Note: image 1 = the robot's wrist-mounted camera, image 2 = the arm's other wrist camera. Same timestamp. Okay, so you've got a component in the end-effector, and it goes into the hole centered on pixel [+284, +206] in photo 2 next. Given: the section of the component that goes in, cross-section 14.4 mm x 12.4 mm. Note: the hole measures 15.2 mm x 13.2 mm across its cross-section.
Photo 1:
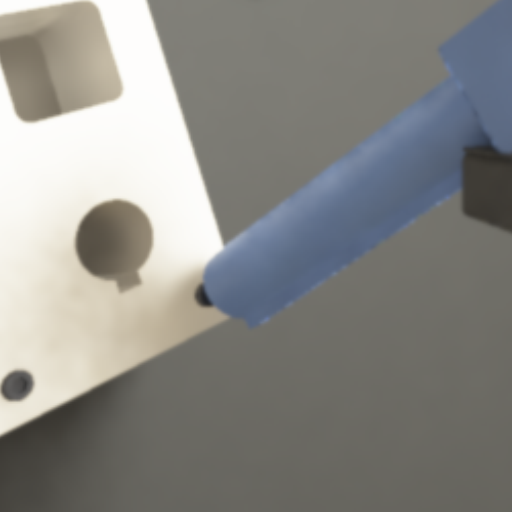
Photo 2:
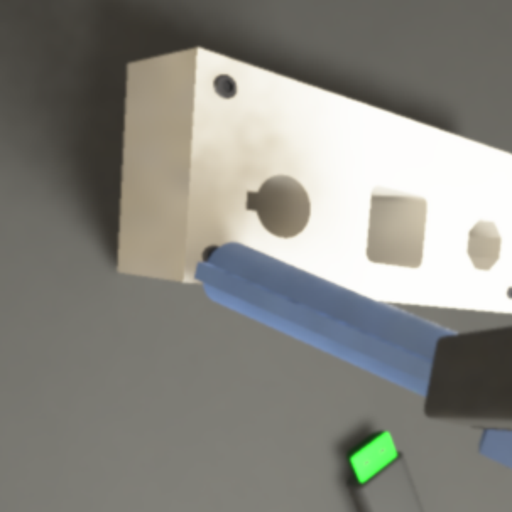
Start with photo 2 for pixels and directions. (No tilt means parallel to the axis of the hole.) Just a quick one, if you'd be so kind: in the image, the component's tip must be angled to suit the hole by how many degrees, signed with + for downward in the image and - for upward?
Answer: +15°

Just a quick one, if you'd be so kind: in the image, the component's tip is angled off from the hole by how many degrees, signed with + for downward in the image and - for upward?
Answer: -15°

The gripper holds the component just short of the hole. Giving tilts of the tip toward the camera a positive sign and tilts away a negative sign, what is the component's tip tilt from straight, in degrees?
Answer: +17°

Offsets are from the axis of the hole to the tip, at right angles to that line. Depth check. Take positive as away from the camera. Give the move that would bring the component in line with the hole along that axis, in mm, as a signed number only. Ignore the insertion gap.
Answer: +15.3

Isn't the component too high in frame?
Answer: No

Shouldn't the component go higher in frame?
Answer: Yes
